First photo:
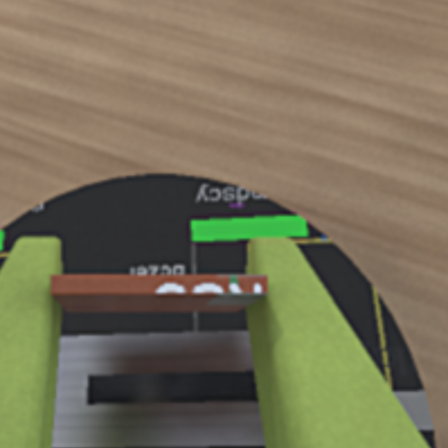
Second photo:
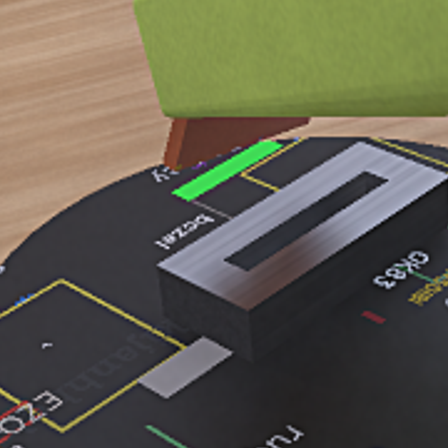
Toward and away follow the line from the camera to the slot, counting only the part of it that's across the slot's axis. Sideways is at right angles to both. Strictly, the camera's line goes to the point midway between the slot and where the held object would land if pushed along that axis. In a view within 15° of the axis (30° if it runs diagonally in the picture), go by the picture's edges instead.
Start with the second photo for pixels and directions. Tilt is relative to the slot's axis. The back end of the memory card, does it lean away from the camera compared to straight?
No
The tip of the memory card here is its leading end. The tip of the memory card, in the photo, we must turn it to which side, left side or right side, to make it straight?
right
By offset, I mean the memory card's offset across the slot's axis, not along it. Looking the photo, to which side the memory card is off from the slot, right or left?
Left
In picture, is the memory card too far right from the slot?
No
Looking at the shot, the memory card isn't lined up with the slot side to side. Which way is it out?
Left
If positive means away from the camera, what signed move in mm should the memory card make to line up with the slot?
-4.8 mm
